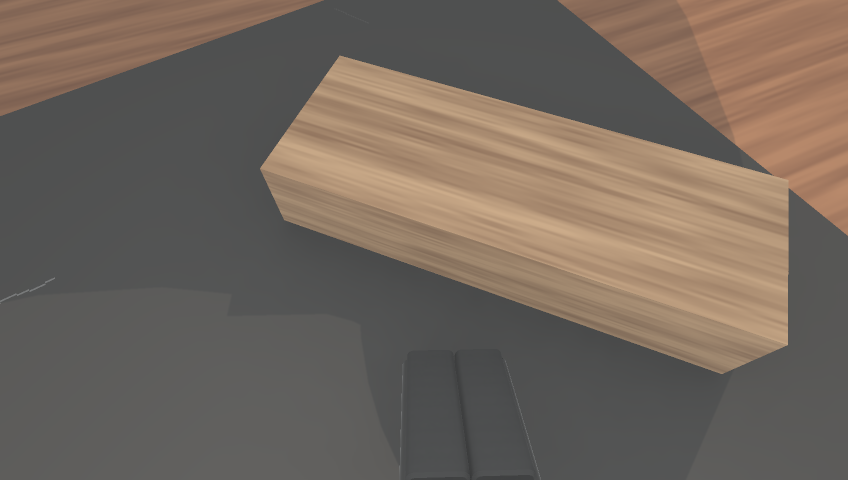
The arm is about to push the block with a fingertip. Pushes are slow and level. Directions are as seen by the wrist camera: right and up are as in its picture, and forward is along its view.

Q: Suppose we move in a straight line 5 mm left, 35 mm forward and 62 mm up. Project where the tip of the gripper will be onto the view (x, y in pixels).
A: (426, 117)

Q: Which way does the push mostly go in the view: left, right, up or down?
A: up

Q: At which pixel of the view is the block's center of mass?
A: (515, 201)

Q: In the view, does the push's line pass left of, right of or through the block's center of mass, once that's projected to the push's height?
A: Left of it

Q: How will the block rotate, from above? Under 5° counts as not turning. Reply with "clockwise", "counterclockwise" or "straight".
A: clockwise

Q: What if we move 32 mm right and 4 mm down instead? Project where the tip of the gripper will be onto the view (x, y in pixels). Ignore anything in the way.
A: (607, 396)

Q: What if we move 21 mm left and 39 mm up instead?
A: (352, 185)
